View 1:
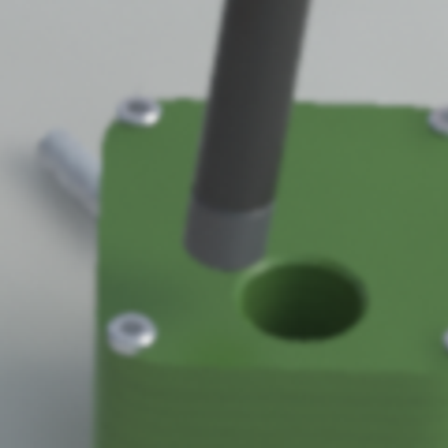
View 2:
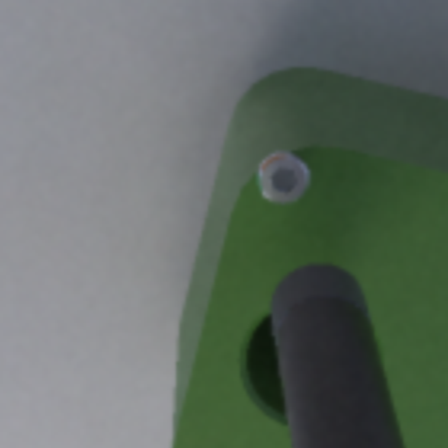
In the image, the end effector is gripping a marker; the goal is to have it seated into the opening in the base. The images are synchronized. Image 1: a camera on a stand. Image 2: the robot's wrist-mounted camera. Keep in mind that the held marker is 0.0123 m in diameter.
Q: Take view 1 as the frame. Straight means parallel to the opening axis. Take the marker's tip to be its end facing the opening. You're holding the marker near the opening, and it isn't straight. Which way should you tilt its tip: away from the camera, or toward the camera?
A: away
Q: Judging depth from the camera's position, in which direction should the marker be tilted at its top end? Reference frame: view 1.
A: Toward the camera's position
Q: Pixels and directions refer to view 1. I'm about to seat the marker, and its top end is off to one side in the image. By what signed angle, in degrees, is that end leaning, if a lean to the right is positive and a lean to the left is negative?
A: 5.9°
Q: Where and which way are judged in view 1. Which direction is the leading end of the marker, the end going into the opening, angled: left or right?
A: left
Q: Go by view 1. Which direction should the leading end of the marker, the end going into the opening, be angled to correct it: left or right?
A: right
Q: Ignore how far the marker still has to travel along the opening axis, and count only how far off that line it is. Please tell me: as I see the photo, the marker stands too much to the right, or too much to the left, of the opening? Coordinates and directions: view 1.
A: Too much to the left
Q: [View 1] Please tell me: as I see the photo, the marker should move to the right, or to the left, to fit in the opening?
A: To the right
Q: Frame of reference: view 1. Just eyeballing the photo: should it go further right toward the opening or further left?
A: It should go further right.
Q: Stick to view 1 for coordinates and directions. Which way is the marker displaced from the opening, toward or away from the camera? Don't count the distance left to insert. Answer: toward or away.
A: toward
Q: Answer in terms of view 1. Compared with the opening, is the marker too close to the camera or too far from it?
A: Too close
